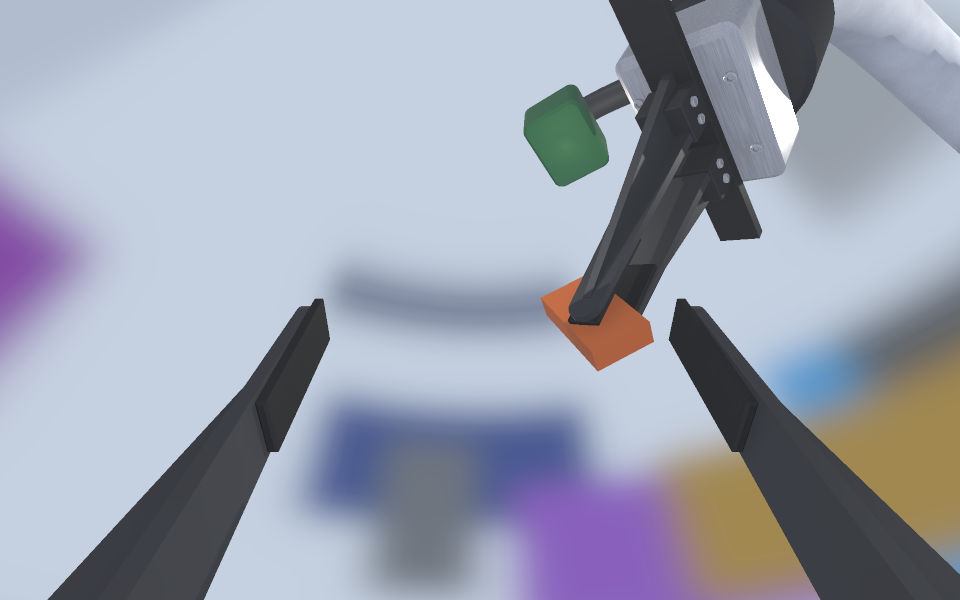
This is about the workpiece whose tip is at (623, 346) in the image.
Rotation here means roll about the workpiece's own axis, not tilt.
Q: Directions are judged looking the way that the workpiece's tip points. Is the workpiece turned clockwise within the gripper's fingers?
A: No
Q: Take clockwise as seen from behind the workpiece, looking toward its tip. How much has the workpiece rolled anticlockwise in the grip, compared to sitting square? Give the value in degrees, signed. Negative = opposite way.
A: 16
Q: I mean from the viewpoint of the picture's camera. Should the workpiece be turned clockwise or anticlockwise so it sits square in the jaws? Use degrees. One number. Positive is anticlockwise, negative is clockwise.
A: 16
